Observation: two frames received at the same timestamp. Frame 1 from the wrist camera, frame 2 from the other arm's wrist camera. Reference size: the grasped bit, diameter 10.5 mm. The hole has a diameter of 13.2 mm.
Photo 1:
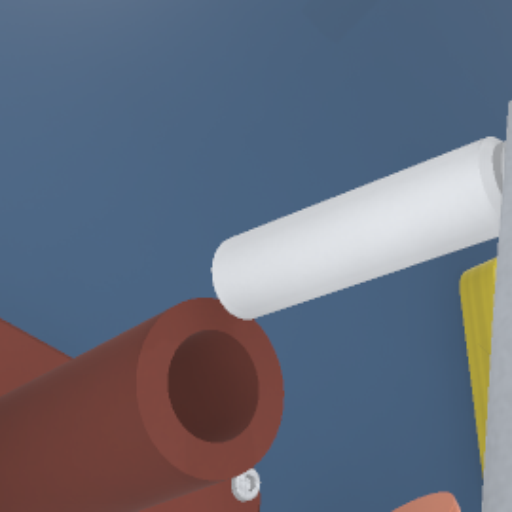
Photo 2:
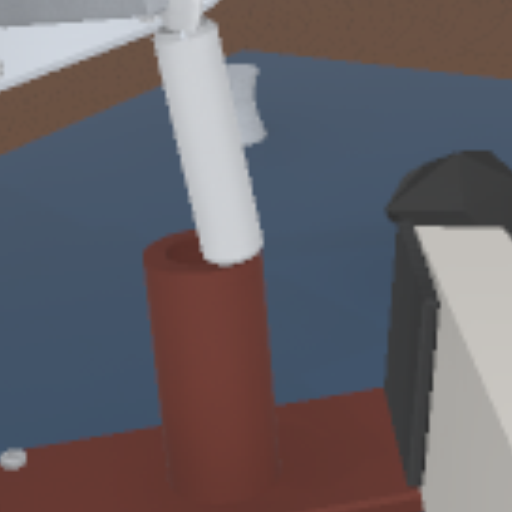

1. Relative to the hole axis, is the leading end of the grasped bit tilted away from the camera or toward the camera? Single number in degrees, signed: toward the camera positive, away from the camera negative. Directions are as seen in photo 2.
-0.9
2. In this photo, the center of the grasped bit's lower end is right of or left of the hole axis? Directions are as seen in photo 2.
Right
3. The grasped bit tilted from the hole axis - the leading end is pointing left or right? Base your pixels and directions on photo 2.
Right
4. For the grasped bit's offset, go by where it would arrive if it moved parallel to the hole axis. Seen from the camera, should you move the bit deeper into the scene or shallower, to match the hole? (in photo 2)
Deeper
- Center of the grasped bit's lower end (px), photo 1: [237, 279]
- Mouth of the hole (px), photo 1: [215, 384]
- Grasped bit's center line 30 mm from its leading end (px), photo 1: [430, 209]
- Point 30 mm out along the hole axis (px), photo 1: [396, 305]
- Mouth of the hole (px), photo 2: [201, 250]
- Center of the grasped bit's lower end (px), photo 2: [234, 254]
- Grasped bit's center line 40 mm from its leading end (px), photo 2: [184, 30]
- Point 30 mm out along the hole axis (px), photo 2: [185, 87]
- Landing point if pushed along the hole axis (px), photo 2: [235, 270]
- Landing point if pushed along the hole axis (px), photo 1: [222, 287]
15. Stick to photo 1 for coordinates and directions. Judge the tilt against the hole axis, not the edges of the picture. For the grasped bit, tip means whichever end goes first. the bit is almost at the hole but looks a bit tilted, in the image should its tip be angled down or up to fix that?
its tip should be angled down.
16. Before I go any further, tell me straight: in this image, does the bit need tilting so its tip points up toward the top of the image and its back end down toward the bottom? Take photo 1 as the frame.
No
